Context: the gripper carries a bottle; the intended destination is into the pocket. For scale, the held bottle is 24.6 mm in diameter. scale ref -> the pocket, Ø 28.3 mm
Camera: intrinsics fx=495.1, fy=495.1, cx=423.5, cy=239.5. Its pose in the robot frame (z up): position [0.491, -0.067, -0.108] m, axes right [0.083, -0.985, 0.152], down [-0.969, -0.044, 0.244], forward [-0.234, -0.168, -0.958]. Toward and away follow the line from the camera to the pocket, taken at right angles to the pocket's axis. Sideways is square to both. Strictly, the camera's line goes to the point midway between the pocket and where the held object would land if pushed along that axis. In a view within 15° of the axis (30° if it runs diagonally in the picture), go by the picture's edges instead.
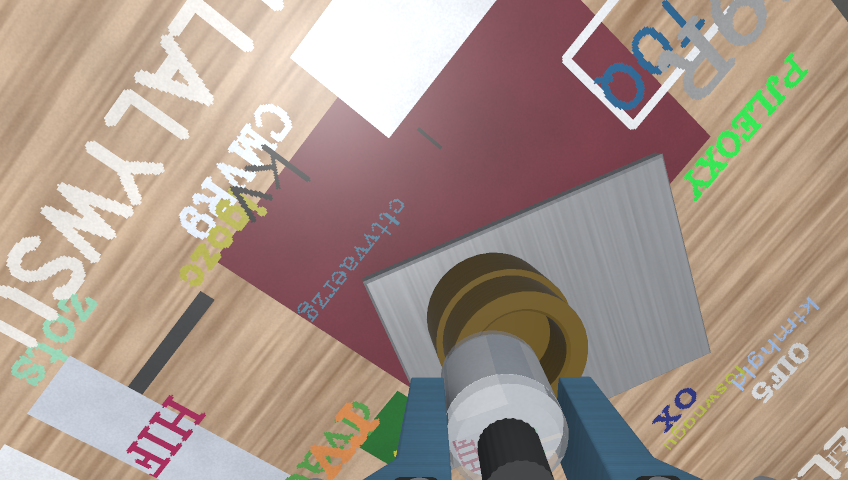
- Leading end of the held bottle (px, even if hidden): (489, 372)
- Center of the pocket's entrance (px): (521, 358)
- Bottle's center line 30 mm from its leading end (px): (510, 451)
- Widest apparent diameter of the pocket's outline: 98 px
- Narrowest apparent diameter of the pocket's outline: 85 px
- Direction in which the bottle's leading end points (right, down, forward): [0.00, -0.25, 0.97]
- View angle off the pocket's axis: 34°
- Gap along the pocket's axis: 15.7 mm
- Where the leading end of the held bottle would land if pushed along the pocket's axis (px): (474, 344)
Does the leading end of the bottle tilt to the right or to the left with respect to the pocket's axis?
Right
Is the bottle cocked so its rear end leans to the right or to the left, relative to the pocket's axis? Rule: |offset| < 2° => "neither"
Left
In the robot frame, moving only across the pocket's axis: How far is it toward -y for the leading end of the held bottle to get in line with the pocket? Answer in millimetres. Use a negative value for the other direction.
14.6
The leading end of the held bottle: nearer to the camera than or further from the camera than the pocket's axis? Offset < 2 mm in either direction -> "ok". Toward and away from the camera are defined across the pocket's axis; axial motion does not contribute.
Nearer
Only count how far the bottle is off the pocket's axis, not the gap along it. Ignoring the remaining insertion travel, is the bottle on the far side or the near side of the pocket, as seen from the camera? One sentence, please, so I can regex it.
It is on the near side.
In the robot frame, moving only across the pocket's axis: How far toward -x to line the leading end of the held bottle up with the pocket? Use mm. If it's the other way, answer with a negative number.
4.2
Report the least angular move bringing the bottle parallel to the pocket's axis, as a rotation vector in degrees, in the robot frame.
[9, 1, 0]
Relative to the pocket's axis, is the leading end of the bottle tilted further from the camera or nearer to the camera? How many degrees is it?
Further, 5°
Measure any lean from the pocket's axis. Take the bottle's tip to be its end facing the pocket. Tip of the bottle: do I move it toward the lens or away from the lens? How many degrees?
Toward the lens, 5°
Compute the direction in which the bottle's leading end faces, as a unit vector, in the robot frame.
[0.01, -0.15, -0.99]
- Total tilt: 9°
